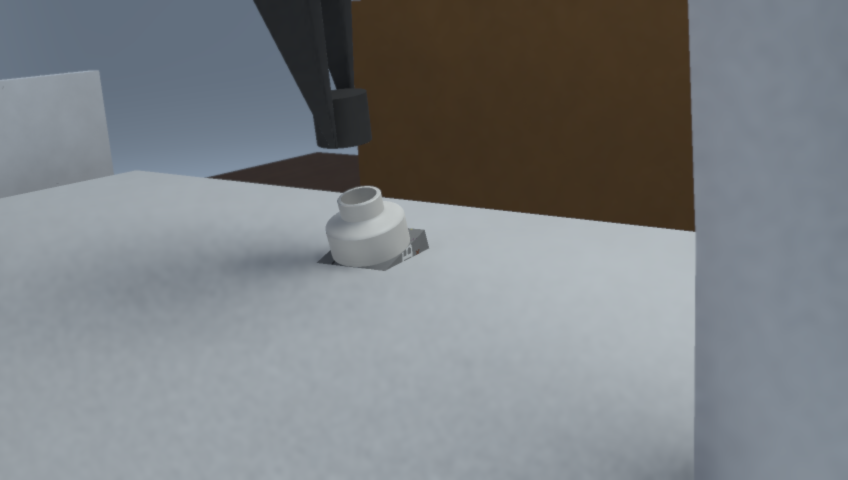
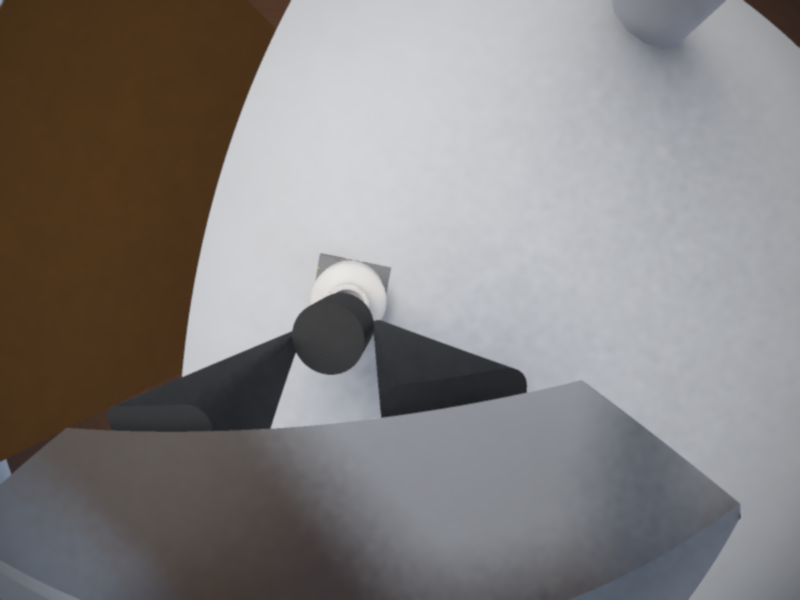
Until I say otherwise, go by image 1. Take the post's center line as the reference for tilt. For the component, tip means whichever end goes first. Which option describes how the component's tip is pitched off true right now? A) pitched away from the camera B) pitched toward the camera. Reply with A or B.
B
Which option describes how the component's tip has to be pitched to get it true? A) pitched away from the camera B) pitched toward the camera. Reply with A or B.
A
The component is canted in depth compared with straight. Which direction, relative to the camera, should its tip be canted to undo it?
Away from the camera
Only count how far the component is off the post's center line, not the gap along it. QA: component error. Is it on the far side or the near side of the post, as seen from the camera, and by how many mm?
Far side, 1 mm
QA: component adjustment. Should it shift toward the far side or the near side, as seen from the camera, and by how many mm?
Near side, 1 mm
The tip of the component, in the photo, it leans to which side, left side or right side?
left
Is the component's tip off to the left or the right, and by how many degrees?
The left, 6°
